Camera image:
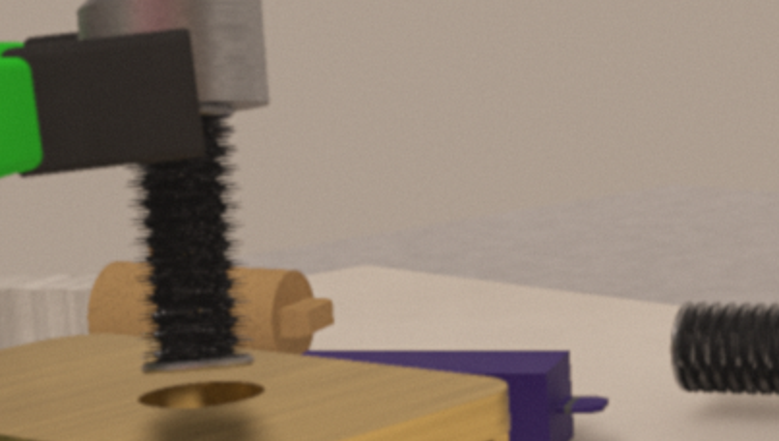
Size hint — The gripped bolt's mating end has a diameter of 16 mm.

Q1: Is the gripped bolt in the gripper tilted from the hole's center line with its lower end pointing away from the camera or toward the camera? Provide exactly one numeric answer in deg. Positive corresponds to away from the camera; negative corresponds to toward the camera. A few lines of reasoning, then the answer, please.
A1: If it were straight, the gripped bolt would be seen about 79° from end-on
It's seen about 88° from end-on
Its back end leans 88 - 79 = 9° away from the camera, so its lower end points toward the camera
=> -9
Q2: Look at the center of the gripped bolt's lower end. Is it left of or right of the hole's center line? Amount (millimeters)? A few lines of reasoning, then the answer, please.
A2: Lower end at [197, 369], hole at [201, 394]
Gap along the axis ≈ 3.9 mm
Pushed straight in, it lands at [200, 397]
Its miss has a component of 1.5 px left
Scale that way ≈ 7.44 px/mm
Offset = 1.5 / 7.44 = 0.2 mm
=> 0.2 mm left
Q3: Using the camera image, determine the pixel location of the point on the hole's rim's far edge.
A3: [200, 382]
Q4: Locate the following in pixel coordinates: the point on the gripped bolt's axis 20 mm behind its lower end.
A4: [186, 220]
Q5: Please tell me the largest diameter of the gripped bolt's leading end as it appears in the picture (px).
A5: 108
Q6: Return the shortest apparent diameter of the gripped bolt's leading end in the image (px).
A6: 4
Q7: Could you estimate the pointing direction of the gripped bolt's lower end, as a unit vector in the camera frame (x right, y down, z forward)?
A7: [0.08, 1.00, 0.00]
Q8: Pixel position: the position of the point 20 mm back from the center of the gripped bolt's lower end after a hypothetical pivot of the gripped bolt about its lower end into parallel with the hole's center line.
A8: [186, 221]
